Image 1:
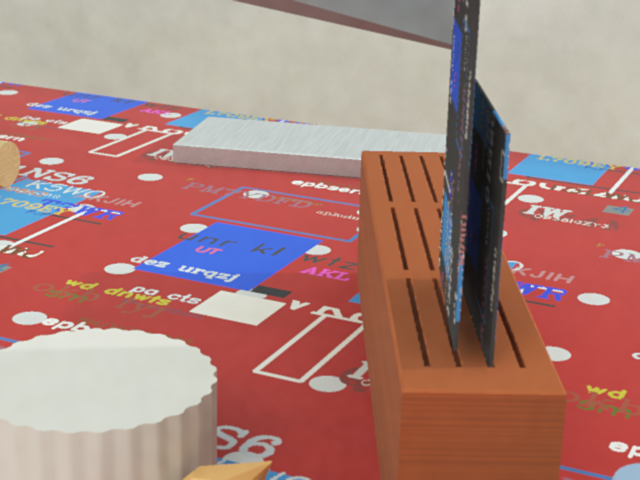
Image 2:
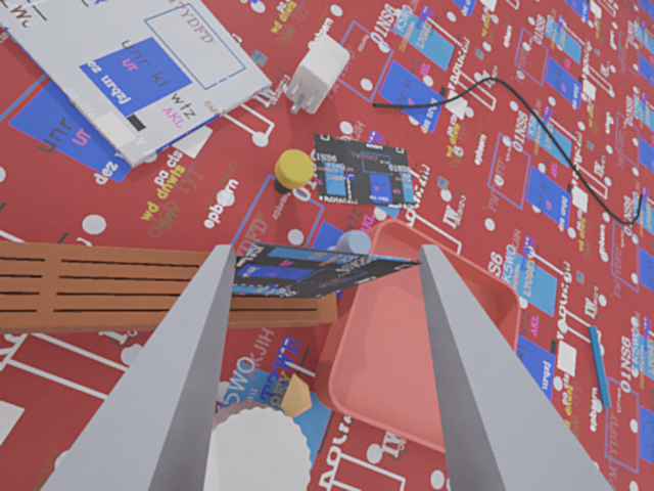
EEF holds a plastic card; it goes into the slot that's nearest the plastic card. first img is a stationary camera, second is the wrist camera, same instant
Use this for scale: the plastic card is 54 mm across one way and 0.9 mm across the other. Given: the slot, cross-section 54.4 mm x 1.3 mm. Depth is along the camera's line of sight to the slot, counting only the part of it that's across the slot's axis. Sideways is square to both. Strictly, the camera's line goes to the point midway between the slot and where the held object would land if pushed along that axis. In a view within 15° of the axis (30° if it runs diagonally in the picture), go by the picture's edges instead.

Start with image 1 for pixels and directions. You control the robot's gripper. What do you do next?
Twist the plastic card 2 deg counterclockwise, as seen from its tail end. Then push it straight in.

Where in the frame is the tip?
(447, 305)

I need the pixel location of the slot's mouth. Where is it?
(446, 318)

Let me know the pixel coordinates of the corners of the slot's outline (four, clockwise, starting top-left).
(432, 279), (437, 279), (461, 364), (456, 364)

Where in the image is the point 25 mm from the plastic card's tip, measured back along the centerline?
(453, 203)

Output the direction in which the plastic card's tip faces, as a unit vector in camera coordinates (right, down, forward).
[-0.03, 0.95, 0.32]

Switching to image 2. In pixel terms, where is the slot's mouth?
(266, 295)

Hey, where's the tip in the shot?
(268, 294)

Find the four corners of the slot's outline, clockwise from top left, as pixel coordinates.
(212, 294), (314, 295), (314, 297), (212, 296)

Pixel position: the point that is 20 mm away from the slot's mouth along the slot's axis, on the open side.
(278, 289)

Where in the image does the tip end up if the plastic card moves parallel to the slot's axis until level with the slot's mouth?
(266, 295)

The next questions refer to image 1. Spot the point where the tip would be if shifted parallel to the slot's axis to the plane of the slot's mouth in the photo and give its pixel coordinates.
(446, 318)
